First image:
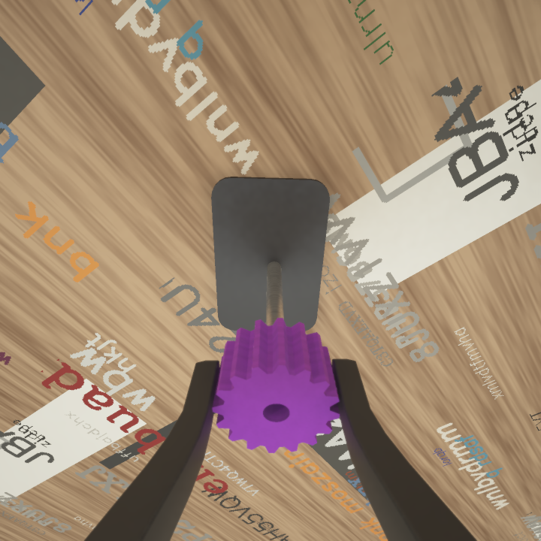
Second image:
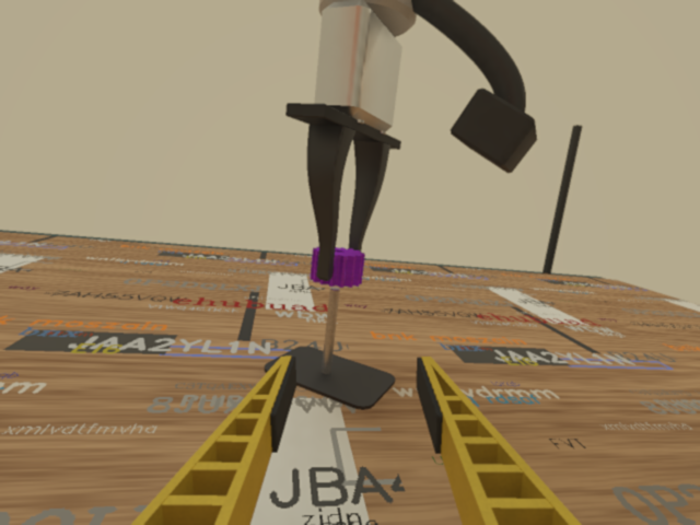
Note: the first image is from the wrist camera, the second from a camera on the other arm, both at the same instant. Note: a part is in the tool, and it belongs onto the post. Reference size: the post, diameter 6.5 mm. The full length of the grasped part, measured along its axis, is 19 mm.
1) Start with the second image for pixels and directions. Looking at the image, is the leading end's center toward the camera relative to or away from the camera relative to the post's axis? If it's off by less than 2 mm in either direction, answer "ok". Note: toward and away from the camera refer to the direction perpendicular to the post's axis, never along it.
ok
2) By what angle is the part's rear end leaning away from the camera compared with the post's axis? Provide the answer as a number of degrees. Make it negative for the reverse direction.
0.0
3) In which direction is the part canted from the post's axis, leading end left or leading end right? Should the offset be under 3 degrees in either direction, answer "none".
none
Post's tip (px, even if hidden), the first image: [275, 350]
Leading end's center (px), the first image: [275, 361]
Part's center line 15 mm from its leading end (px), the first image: [276, 401]
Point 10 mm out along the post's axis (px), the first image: [275, 373]
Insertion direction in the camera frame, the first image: [0.00, -0.47, 0.88]
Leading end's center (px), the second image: [335, 280]
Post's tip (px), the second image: [335, 288]
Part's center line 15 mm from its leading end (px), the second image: [338, 256]
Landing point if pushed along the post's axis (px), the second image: [335, 288]
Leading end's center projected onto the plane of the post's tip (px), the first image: [275, 350]
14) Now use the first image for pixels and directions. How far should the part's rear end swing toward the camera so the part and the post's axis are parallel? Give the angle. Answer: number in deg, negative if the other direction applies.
0.0
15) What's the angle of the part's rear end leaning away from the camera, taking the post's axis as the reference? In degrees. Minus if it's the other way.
0.0
